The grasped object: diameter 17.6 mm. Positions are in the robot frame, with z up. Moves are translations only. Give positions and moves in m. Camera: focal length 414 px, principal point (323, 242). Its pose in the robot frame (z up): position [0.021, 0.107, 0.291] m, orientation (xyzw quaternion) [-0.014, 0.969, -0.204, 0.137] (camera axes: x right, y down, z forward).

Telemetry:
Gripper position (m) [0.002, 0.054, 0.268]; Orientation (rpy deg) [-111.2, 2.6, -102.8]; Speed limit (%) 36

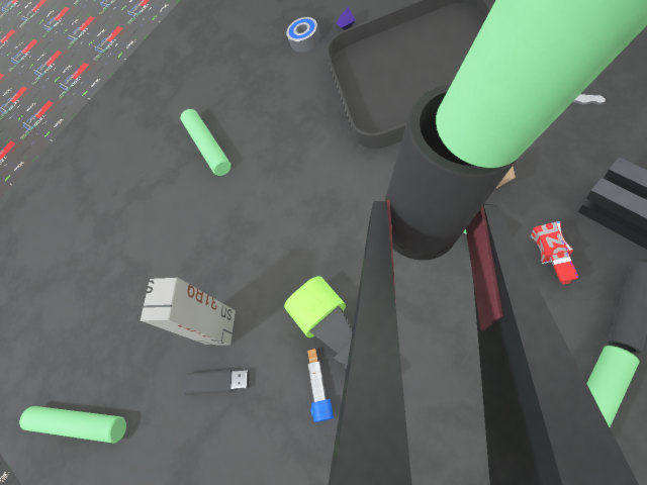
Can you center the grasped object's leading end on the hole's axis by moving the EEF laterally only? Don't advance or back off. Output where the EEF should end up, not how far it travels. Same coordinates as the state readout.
[0.004, 0.053, 0.269]
